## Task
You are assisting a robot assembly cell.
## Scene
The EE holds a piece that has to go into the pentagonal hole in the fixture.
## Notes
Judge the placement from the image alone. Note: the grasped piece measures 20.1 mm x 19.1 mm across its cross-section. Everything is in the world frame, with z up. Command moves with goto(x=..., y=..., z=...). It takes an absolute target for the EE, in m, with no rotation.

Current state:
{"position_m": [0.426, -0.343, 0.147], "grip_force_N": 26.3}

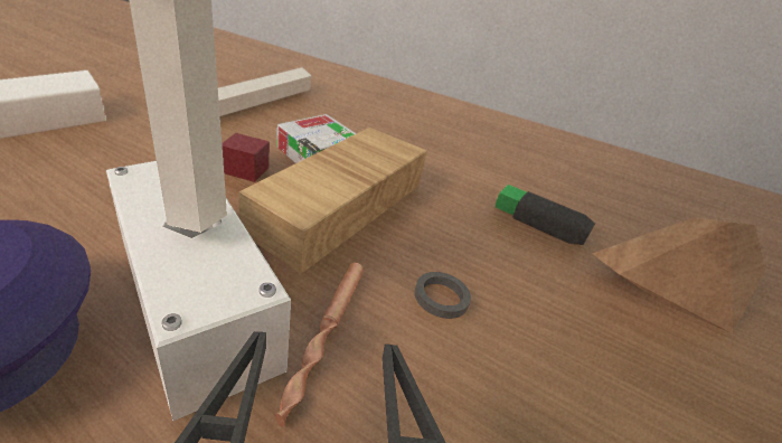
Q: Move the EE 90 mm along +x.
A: goto(x=0.516, y=-0.343, z=0.147)

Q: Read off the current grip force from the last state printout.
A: 26.3 N
